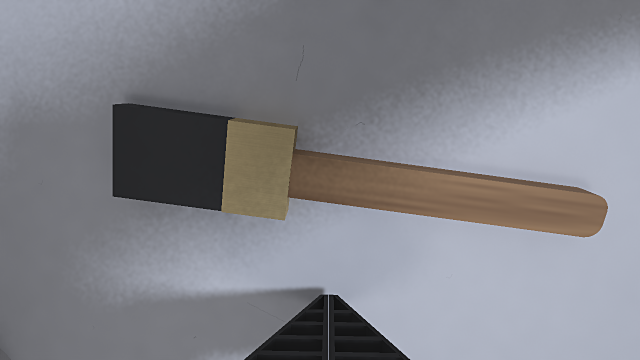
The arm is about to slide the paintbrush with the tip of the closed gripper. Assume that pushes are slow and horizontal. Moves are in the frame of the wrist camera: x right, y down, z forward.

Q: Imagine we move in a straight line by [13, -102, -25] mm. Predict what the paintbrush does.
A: It slides, and turns counterclockwise by about 35° (seen from above).
